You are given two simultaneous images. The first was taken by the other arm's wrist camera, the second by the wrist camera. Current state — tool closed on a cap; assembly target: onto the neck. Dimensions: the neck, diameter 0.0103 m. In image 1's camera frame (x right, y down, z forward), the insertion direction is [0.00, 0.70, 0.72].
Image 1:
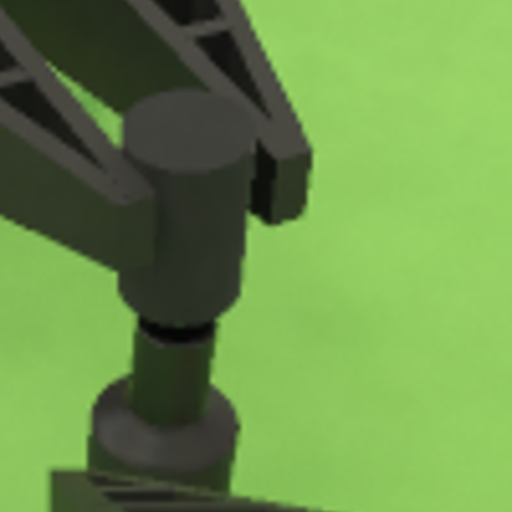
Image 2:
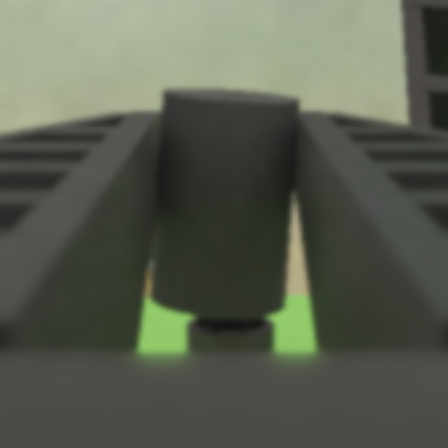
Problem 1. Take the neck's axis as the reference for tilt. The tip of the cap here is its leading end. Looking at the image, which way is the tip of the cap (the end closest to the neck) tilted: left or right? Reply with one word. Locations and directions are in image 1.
right
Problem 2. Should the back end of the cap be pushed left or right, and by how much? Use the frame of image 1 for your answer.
Right, 3°
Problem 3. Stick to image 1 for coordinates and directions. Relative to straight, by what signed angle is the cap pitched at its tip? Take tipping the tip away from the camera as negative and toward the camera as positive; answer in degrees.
-3°
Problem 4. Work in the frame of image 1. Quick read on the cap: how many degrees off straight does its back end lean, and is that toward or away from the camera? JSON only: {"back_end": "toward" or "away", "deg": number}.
{"back_end": "toward", "deg": 3}
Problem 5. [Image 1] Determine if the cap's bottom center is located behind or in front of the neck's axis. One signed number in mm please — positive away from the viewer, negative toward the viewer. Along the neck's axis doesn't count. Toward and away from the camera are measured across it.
3.0
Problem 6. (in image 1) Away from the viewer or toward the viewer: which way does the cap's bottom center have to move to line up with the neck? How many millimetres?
Toward, 3.0 mm
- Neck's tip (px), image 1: [177, 319]
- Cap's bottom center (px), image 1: [178, 285]
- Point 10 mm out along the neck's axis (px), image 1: [185, 256]
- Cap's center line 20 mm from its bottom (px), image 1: [186, 153]
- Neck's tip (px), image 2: [230, 322]
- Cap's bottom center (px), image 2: [217, 302]
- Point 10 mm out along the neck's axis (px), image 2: [230, 236]
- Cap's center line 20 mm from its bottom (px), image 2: [229, 124]
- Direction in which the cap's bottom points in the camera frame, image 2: [-0.07, 0.99, 0.08]
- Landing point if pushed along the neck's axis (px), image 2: [217, 329]
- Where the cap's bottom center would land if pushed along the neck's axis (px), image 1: [176, 303]
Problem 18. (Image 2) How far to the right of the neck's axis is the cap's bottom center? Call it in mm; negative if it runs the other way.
-1.5
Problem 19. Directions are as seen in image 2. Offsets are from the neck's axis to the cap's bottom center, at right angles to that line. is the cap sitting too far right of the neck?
no
